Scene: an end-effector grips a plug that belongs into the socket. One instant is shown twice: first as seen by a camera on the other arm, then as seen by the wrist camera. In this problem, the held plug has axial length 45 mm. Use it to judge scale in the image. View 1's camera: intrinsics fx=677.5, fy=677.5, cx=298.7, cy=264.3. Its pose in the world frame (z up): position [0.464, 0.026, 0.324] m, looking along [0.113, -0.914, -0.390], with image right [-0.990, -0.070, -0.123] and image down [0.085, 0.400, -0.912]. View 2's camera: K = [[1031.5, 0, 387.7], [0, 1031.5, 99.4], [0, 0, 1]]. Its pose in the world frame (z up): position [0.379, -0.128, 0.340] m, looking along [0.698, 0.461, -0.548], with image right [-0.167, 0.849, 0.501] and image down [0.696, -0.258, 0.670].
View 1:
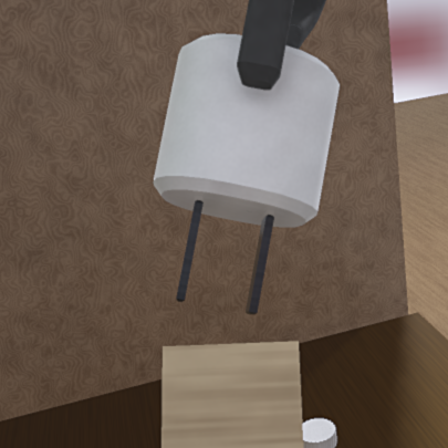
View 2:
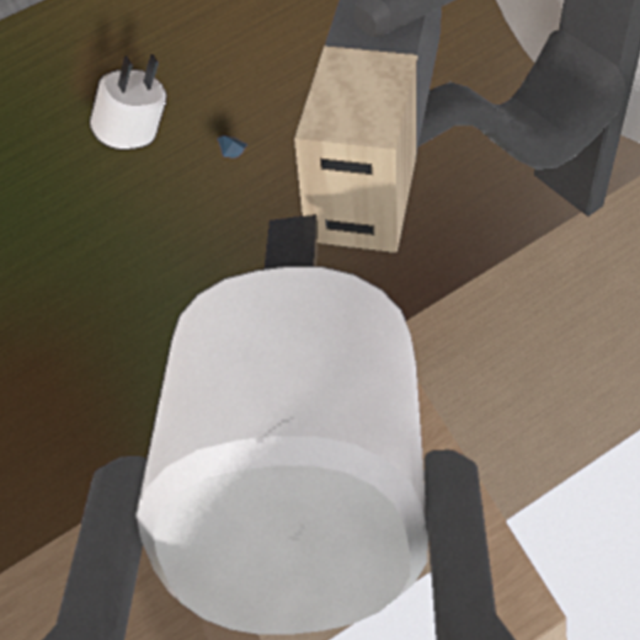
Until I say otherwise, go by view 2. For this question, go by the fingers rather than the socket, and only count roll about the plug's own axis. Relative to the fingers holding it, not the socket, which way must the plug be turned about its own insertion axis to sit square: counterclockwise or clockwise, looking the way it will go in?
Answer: Clockwise
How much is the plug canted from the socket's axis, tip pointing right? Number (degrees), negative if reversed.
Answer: -8
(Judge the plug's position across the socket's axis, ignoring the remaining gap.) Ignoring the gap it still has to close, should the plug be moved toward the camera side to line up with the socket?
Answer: Yes
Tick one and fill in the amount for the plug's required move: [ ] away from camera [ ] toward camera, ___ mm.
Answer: Toward camera, 4.0 mm
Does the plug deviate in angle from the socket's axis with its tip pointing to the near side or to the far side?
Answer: far side
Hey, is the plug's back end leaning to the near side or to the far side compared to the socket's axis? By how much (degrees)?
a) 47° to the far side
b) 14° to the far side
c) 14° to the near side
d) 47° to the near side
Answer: c
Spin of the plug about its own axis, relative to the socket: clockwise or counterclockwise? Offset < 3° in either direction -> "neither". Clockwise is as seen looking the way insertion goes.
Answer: counterclockwise
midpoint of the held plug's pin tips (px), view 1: [215, 308]
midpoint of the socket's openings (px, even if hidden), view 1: [232, 350]
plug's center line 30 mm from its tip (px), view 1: [246, 145]
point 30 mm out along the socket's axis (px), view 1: [229, 185]
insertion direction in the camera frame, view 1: [0.05, 0.96, -0.29]
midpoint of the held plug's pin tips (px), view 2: [302, 256]
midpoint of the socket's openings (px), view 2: [348, 198]
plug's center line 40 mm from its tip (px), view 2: [287, 511]
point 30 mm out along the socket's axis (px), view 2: [299, 389]
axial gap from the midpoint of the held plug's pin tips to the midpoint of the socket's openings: 8.6 mm
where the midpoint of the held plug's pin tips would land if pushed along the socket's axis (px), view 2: [316, 208]
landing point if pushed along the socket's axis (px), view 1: [216, 356]
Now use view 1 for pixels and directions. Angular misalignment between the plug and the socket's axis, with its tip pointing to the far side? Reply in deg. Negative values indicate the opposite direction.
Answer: 12
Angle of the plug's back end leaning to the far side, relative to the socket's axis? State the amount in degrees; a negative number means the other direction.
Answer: -12
